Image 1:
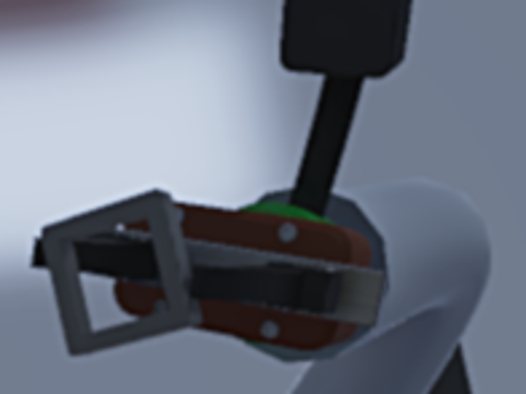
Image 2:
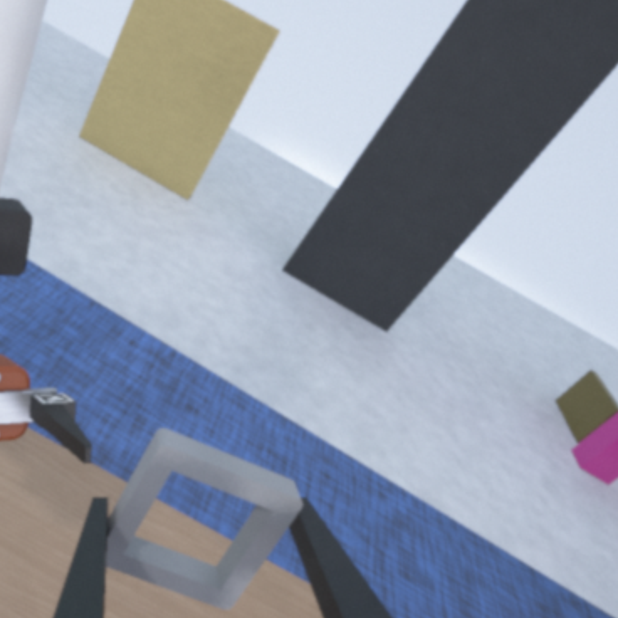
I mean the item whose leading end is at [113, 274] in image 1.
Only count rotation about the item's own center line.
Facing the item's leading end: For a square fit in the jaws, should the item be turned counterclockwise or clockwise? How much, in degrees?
clockwise, 25°

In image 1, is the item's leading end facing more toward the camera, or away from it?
toward
